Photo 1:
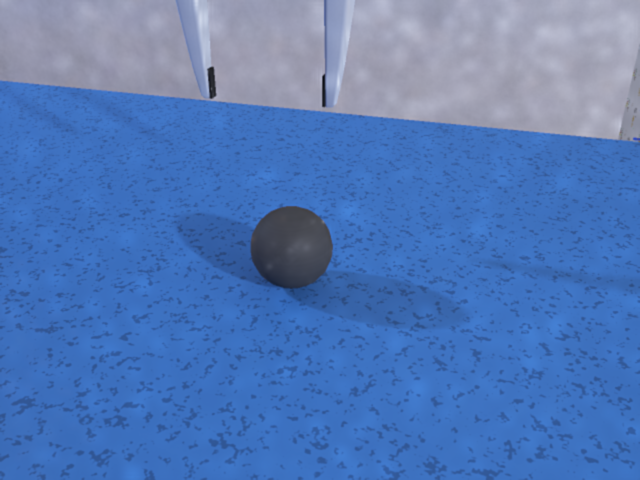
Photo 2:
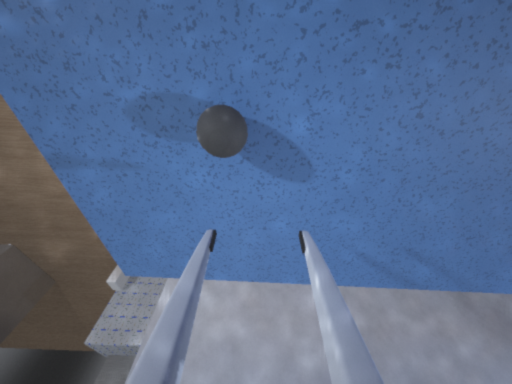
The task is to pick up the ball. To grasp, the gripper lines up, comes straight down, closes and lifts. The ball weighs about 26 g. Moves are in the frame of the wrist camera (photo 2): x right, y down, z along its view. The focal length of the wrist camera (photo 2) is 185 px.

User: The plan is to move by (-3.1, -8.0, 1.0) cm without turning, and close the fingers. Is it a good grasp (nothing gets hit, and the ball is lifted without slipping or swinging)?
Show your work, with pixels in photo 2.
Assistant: Open fingertips: (182, 135) and (259, 136)
Their height above the table: 2.6 cm
Way in: clear.
The fingers overlap it by 1.8 cm from their tips.
Width at the pads: 4.1 cm
Once gripped, the pads press on it about 10° from head-on.
Weight: about 26 g
Center of mass: (222, 132), 0.2 cm horizontally from the middle of where it's gripped
The pads can hold that.
Answer: Yes
